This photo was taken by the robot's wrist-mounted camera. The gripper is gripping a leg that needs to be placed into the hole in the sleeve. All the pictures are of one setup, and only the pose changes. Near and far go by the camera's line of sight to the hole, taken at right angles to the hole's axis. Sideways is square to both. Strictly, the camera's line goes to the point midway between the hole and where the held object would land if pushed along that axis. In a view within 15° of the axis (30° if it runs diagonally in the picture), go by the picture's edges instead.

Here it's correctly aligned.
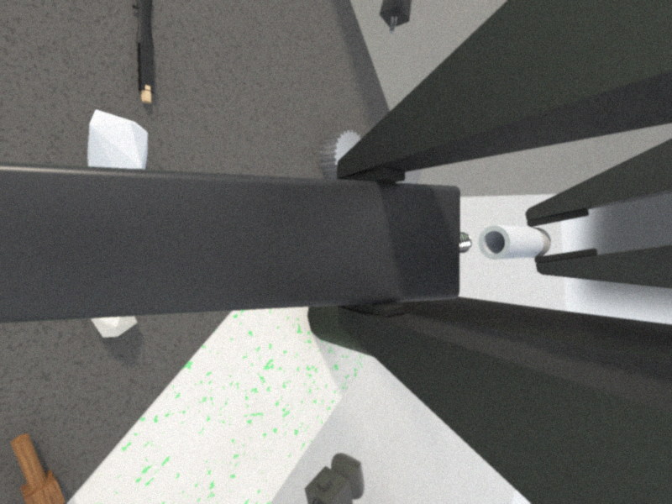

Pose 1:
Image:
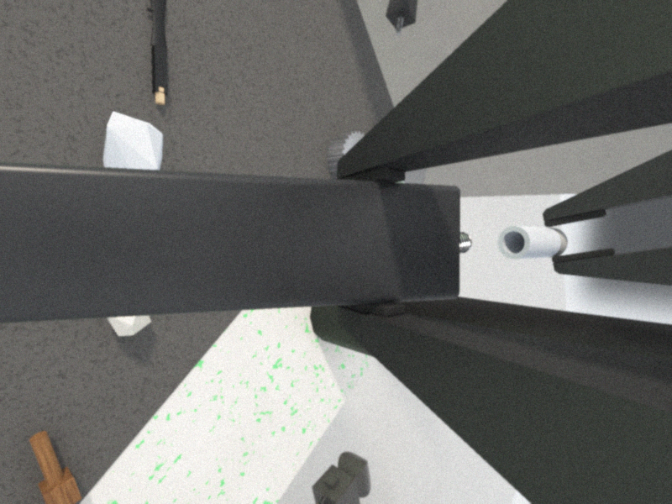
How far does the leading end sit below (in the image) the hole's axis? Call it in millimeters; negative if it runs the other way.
0.0
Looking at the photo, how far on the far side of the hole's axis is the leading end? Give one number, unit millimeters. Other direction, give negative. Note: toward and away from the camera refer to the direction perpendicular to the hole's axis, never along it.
1.9
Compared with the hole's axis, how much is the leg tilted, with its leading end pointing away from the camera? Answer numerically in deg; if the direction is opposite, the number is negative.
0
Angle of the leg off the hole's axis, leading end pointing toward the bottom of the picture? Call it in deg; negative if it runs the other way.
0
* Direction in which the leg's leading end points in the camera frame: [0.82, -0.02, 0.57]
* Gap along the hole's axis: 22.1 mm

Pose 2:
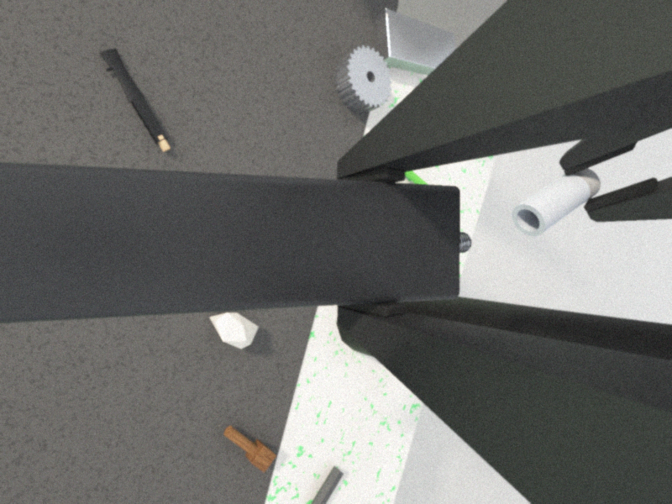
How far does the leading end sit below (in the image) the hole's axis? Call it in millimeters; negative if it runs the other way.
-5.0
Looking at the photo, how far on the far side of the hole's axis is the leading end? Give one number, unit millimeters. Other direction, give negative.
2.7
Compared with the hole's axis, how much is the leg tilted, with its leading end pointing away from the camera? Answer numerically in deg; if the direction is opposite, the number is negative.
26
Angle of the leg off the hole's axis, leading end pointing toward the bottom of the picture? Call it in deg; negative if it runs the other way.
19
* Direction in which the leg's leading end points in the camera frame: [0.82, -0.02, 0.57]
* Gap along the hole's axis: 19.2 mm

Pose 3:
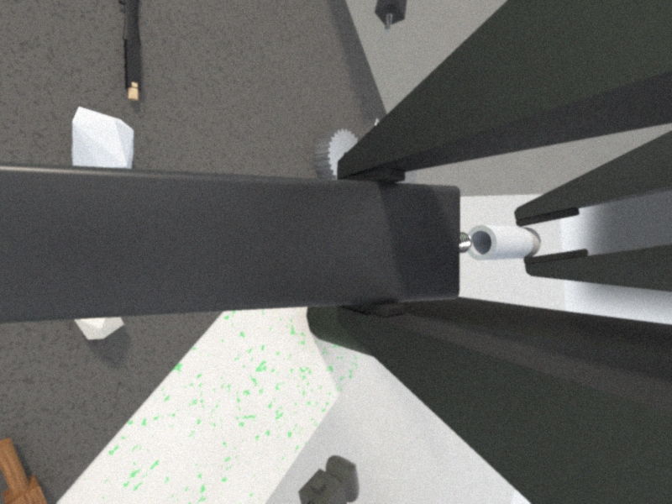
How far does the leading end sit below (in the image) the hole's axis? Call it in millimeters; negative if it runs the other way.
-0.1
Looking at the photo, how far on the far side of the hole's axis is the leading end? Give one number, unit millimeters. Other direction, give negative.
0.2
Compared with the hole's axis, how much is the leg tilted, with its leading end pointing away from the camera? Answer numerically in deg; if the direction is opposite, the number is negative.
0
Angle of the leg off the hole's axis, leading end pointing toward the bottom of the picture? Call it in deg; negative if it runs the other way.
0
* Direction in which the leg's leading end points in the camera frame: [0.82, -0.02, 0.57]
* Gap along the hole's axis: 7.8 mm

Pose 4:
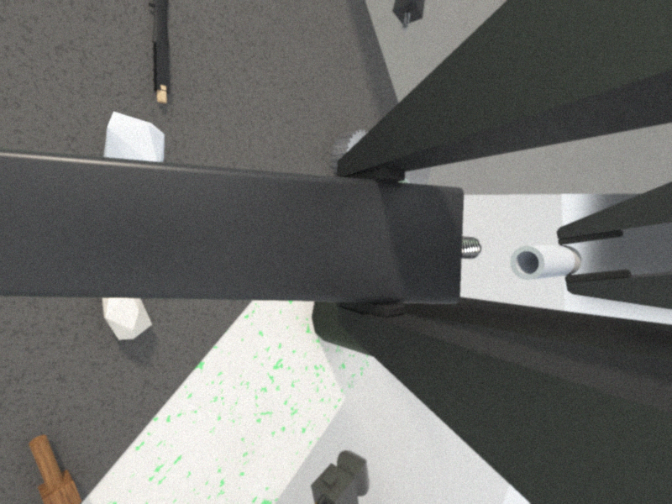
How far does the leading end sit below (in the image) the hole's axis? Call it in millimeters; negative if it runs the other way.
-4.7
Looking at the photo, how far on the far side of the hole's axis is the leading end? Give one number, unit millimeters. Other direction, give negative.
2.3
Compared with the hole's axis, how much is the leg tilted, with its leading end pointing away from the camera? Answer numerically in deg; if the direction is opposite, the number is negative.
-5
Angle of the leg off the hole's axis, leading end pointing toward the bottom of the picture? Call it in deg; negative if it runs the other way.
3
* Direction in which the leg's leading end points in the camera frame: [0.87, 0.03, 0.49]
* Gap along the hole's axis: 22.6 mm

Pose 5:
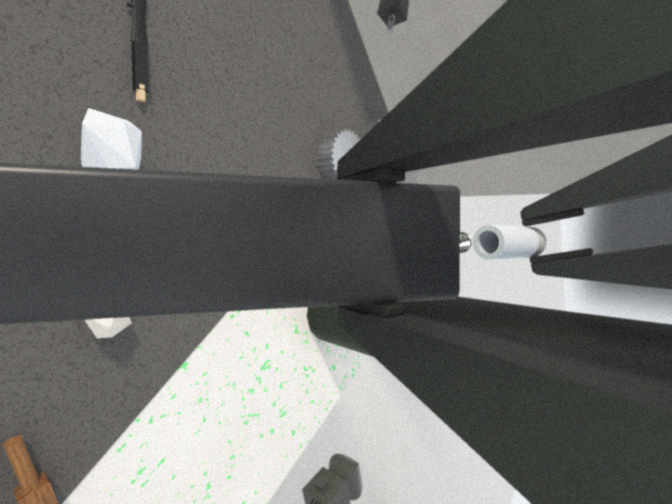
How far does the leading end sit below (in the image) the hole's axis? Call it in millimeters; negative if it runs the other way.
0.0
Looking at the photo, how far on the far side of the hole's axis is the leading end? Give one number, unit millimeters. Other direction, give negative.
-0.1
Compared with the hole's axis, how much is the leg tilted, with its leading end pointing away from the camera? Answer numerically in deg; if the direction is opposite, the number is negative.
0
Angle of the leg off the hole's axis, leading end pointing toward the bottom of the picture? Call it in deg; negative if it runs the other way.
0
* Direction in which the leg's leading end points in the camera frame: [0.82, -0.02, 0.57]
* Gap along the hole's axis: 12.0 mm

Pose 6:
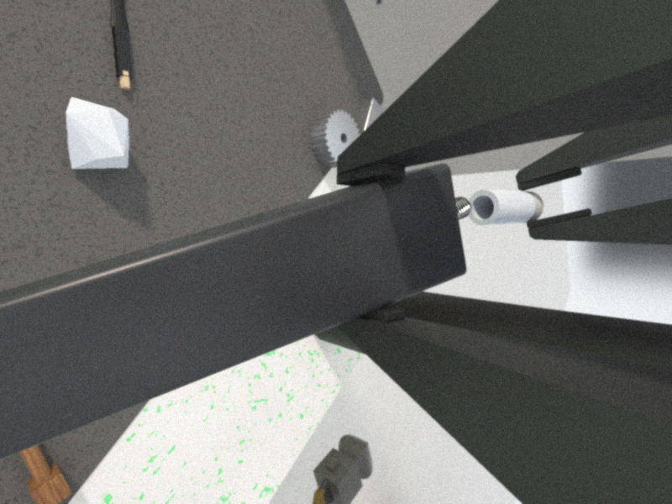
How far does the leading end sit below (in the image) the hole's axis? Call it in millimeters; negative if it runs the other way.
-0.4
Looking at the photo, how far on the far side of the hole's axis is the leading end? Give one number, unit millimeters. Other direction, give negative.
-0.2
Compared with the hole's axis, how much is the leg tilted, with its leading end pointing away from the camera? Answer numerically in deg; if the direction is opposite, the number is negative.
0
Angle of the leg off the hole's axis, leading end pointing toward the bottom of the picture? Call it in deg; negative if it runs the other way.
-12
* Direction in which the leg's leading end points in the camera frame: [0.80, -0.28, 0.53]
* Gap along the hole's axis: 9.4 mm

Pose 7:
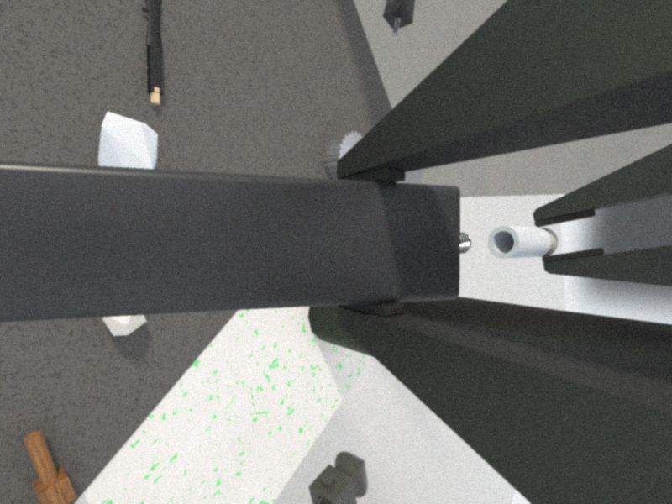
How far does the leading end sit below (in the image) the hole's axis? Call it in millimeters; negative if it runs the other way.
0.2
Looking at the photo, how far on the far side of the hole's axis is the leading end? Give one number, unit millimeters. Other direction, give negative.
0.0
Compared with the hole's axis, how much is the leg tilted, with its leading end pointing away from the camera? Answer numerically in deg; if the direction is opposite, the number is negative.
0
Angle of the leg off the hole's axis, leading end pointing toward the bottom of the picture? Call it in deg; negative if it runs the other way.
0
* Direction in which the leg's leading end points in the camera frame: [0.82, -0.01, 0.57]
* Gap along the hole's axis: 19.9 mm
